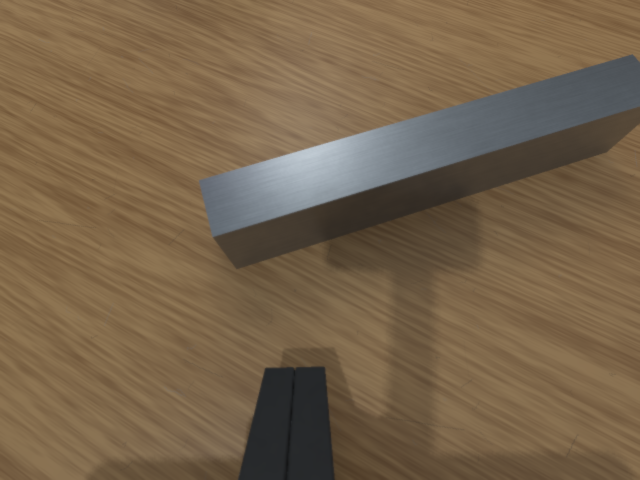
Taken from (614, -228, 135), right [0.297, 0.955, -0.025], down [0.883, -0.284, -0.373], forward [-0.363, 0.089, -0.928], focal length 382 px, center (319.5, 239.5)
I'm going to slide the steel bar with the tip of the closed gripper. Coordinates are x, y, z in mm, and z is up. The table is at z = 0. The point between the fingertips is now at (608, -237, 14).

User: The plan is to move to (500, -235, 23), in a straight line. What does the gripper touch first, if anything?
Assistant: The steel bar

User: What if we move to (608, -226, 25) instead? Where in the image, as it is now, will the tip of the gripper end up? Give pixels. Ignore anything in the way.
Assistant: (331, 368)

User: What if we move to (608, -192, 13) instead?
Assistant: (437, 336)
